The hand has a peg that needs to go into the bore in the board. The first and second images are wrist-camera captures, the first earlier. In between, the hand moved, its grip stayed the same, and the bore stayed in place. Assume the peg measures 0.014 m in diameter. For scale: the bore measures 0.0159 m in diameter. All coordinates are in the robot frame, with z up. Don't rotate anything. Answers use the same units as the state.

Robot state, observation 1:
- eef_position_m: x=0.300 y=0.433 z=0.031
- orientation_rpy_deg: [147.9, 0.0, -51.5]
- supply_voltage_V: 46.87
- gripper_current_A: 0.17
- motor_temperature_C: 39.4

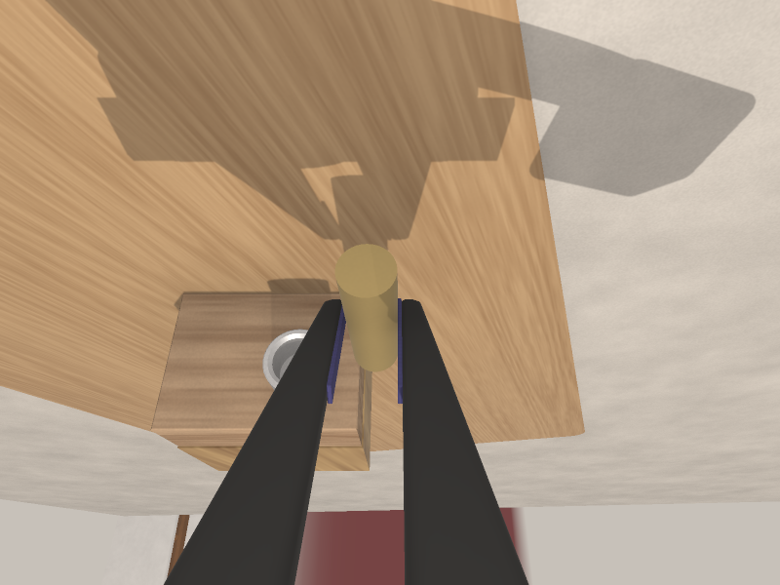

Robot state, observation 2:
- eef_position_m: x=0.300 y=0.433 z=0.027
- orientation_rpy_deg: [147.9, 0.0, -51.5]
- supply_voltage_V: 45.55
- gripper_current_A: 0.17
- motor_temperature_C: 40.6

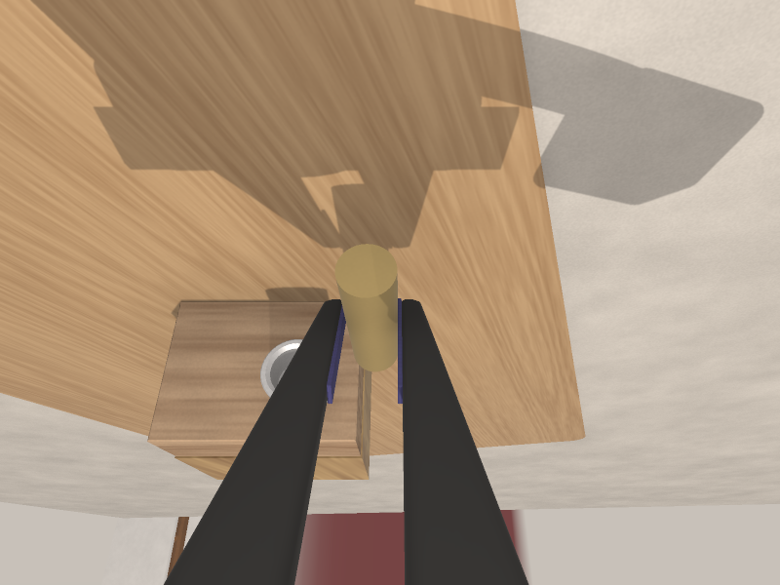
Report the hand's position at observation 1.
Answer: x=0.300 y=0.433 z=0.031
